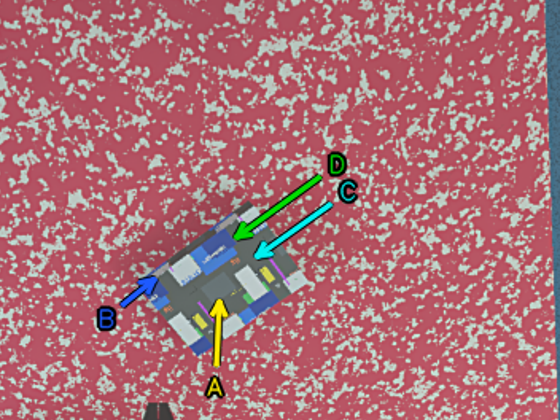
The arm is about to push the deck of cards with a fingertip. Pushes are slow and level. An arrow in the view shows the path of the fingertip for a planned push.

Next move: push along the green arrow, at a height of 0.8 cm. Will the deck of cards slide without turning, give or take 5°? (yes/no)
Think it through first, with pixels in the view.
The push goes from (318, 177) to (237, 236).
In the view, it goes mostly left.
The center of mass is at (222, 280).
The push's line passes above the center of mass.
Pushing left, above the center of mass, turns it counterclockwise.
Answer: no
